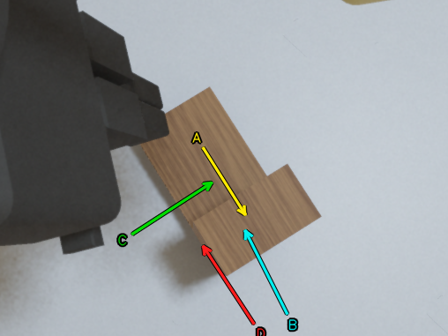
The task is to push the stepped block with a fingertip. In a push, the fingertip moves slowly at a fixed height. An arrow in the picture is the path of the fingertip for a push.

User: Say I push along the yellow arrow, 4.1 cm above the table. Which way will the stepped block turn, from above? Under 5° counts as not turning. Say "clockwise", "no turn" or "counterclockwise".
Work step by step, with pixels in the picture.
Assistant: The push goes from (203, 148) to (245, 214).
In the picture, it goes mostly down.
The center of mass is at (233, 203).
The push's line passes through the center of mass.
Pushing down, through the center of mass, slides it with almost no turn.
Answer: no turn
